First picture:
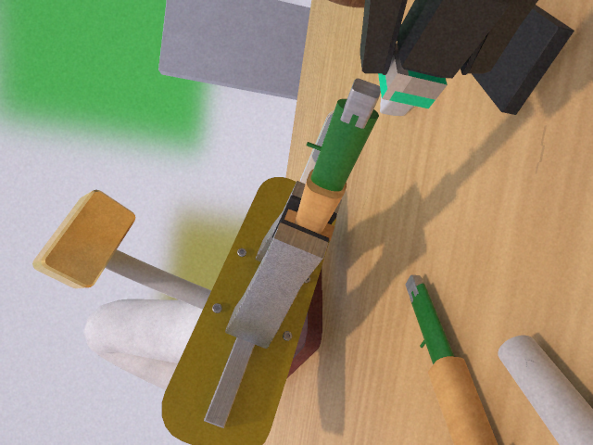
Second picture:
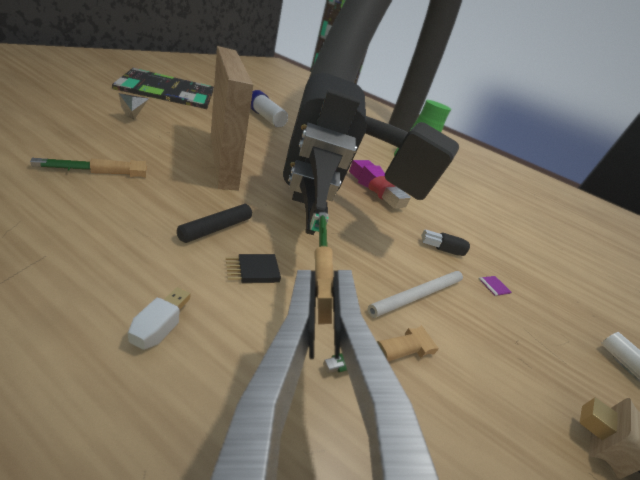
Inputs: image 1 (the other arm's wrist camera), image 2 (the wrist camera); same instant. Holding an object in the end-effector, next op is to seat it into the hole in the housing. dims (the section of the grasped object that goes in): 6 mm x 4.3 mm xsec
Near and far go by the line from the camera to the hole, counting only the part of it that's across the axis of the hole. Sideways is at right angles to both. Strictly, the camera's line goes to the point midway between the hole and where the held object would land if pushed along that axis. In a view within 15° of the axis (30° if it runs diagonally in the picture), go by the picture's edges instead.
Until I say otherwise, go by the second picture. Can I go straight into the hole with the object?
Not yet. Swing the object's tail end 5 degrees towards the camera, pivoting on its leading end. Twist it 18 degrees clockwise, as seen from its tail end. Move the object 2.2 mm left and 6.7 mm away from the camera. Then guide it straight in.

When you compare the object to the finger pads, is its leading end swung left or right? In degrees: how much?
1 degree left
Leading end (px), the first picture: [366, 88]
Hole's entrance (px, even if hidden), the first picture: [401, 89]
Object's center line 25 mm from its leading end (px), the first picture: [335, 162]
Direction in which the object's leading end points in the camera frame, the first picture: [0.17, -0.48, -0.86]
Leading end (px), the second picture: [322, 216]
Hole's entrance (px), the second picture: [319, 224]
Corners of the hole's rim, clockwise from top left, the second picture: [316, 218], [325, 221], [321, 230], [313, 228]
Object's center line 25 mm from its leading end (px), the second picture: [323, 243]
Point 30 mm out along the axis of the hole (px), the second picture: [320, 254]
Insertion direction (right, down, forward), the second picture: [-0.03, -0.55, 0.83]
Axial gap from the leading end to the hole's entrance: 1.6 mm
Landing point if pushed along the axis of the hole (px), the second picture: [322, 214]
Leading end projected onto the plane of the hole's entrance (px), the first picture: [370, 82]

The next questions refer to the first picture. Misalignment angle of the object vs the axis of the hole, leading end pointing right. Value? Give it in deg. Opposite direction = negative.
-5

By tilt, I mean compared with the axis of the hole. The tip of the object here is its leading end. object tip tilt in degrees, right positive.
-5
